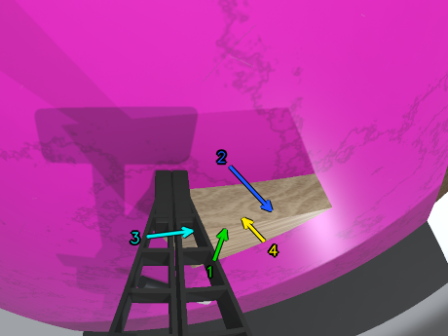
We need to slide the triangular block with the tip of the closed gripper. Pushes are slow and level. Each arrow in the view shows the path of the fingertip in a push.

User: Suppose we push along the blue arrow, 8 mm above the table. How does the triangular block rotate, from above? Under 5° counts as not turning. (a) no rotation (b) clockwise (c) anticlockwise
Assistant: b
